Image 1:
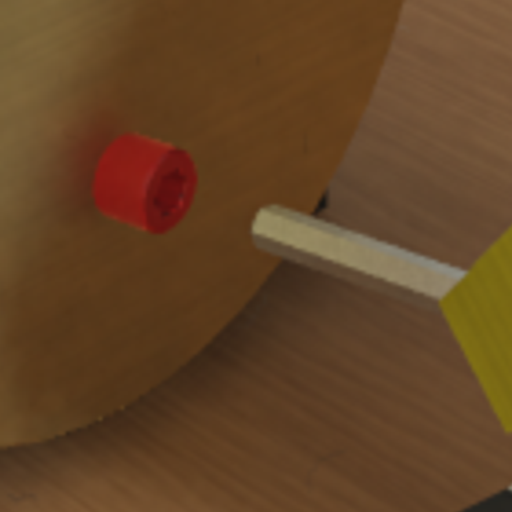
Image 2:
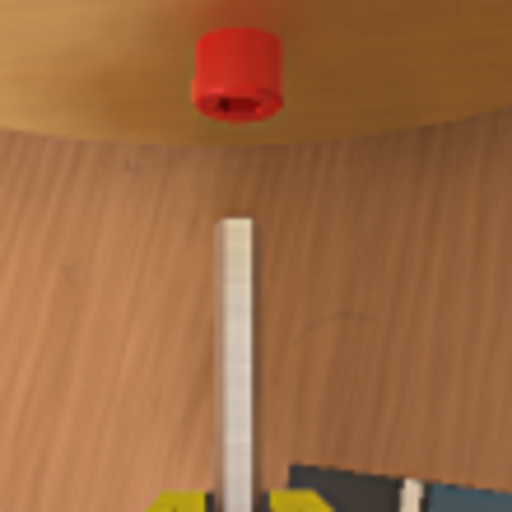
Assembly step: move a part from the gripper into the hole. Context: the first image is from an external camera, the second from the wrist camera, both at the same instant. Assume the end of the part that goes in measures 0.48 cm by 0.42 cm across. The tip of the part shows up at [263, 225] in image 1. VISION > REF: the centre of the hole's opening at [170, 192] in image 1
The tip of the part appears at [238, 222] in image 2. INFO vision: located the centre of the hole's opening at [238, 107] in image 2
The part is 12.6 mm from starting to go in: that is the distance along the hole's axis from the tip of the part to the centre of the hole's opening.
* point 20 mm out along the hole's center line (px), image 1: [320, 246]
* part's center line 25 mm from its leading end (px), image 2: [238, 472]
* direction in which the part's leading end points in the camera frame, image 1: [-0.71, -0.36, 0.60]
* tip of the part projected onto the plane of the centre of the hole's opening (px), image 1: [170, 192]
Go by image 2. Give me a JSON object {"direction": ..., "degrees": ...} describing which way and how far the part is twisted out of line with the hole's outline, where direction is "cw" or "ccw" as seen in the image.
{"direction": "cw", "degrees": 9}
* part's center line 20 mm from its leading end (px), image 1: [420, 281]
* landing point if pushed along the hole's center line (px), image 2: [238, 106]
